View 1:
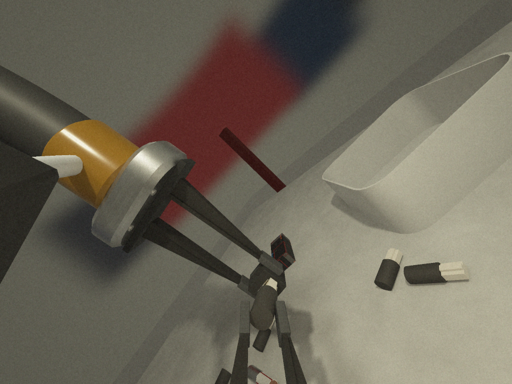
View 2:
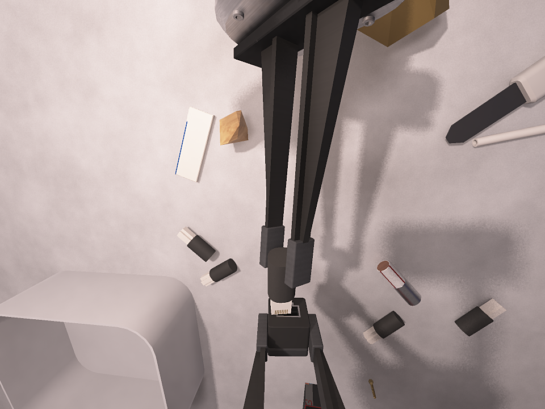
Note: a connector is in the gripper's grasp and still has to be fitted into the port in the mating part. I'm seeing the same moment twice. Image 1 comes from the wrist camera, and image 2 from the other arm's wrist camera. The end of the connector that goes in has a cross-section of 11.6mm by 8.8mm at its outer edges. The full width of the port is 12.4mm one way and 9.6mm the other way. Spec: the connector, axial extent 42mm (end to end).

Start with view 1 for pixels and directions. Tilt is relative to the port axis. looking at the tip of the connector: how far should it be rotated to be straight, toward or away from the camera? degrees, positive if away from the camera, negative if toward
-7°

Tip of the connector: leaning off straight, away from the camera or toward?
Away

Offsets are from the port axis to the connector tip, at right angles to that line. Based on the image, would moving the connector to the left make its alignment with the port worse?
No

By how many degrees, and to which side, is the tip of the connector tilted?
8° to the right

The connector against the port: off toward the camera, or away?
toward the camera
